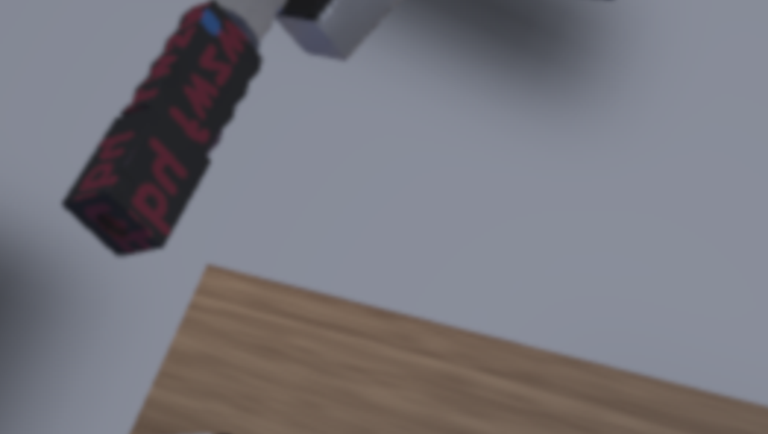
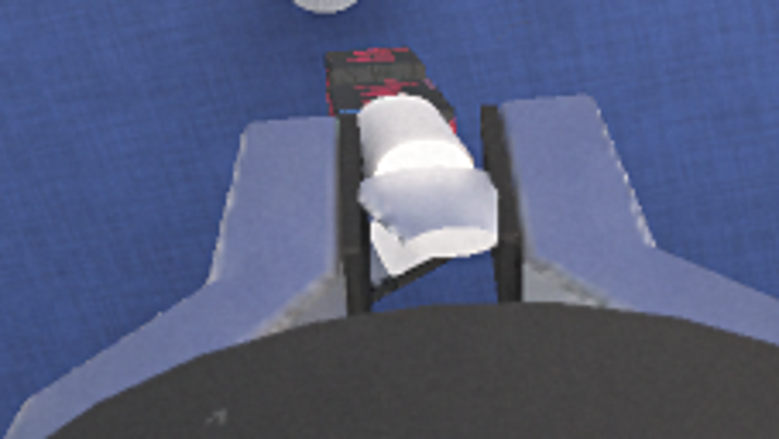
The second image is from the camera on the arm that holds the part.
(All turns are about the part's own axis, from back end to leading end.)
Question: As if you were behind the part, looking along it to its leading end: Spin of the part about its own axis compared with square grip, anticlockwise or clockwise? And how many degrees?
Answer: clockwise, 1.8°
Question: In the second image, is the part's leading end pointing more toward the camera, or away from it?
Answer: away
